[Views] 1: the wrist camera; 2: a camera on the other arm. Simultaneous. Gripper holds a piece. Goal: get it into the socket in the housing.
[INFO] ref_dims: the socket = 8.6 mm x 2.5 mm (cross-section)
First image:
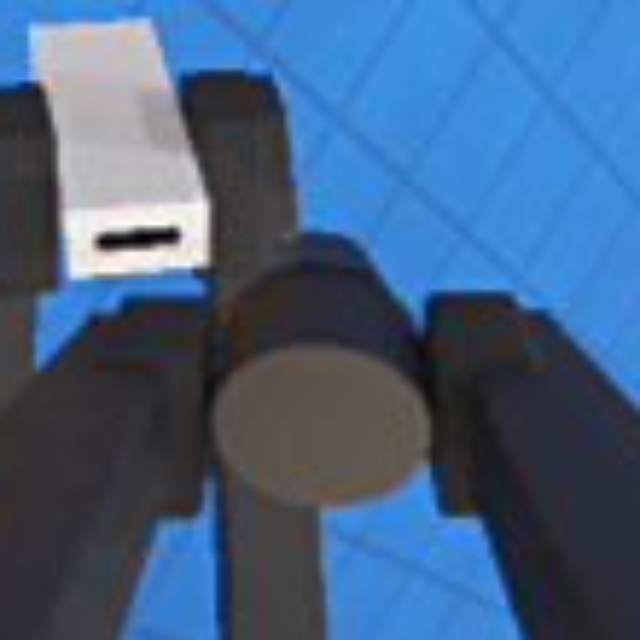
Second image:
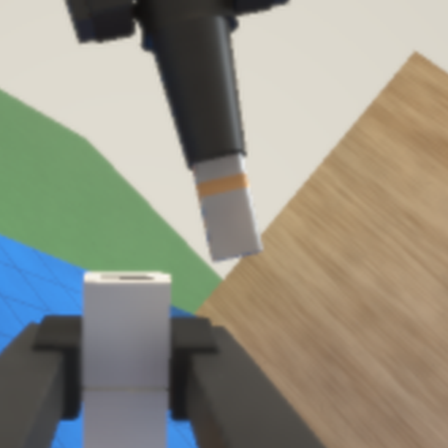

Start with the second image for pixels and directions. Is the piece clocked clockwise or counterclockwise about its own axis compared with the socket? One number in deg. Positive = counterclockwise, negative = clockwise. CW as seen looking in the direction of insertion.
-7
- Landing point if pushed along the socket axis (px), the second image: (236, 279)
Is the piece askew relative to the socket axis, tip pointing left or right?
Right
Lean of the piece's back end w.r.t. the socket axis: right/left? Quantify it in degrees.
Left, 13°
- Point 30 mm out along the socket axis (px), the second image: (130, 83)
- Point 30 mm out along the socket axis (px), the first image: (186, 426)
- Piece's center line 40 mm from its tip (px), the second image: (186, 20)
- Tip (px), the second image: (237, 256)
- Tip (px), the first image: (319, 246)
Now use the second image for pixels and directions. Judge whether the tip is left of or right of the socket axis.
Right
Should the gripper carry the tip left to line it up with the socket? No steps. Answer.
Yes
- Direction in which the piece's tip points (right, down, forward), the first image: [0.01, -0.17, 0.99]
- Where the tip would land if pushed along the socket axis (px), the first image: (312, 226)
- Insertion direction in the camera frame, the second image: [-0.02, 0.98, 0.20]
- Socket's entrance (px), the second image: (127, 277)
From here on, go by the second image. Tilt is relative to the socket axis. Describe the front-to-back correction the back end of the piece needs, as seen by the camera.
Leaning toward the camera
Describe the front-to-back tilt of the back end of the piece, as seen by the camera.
Leaning away from the camera
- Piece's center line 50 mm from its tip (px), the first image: (321, 386)
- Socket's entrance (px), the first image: (138, 238)
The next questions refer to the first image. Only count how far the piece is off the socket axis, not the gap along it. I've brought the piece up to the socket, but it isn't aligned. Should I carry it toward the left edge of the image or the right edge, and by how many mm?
The left edge, 16.5 mm
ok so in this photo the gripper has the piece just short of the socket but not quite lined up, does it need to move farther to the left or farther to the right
farther to the left
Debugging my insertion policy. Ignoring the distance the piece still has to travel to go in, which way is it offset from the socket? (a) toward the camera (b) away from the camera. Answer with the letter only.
b
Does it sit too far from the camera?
Yes.
